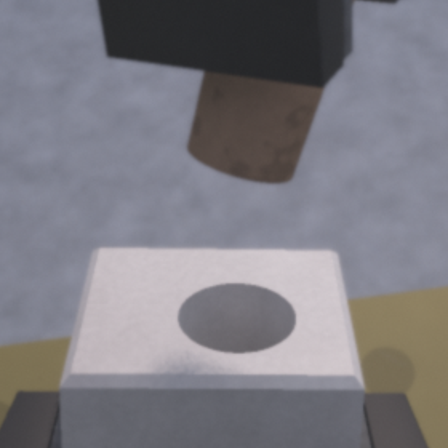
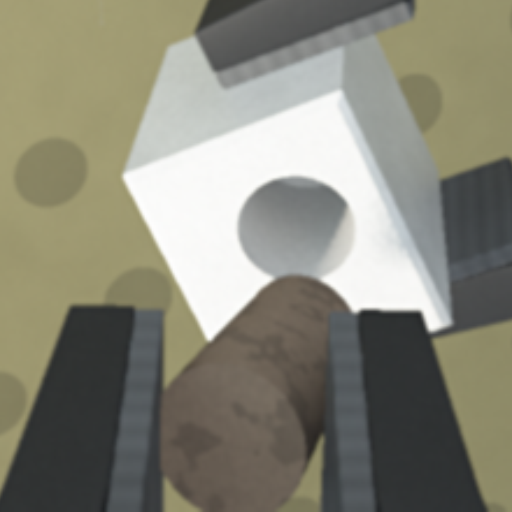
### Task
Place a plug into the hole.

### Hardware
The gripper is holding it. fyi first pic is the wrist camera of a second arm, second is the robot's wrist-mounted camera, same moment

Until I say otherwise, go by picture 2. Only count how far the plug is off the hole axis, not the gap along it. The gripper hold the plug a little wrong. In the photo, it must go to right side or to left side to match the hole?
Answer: Left side
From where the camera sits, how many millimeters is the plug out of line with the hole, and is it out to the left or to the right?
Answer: 1.6 mm, to the right
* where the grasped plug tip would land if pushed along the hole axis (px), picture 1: (235, 325)
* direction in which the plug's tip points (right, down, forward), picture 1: [-0.27, 0.95, 0.17]
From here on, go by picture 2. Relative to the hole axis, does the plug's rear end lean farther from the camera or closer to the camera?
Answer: closer
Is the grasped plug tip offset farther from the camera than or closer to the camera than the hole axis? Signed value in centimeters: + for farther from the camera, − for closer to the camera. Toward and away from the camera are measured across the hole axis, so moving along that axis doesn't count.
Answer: -0.06
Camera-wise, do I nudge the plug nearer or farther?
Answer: farther
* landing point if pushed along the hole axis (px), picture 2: (310, 226)
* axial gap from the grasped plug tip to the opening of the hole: 2.03 cm
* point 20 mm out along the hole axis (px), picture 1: (241, 156)
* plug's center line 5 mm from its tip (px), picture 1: (253, 116)
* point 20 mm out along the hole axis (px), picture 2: (285, 334)
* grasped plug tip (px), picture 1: (240, 161)
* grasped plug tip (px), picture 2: (301, 332)
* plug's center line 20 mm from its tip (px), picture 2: (236, 428)
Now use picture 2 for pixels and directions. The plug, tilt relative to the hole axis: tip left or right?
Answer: right
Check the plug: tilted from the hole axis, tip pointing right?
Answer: yes
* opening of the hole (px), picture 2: (296, 229)
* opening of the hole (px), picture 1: (237, 316)
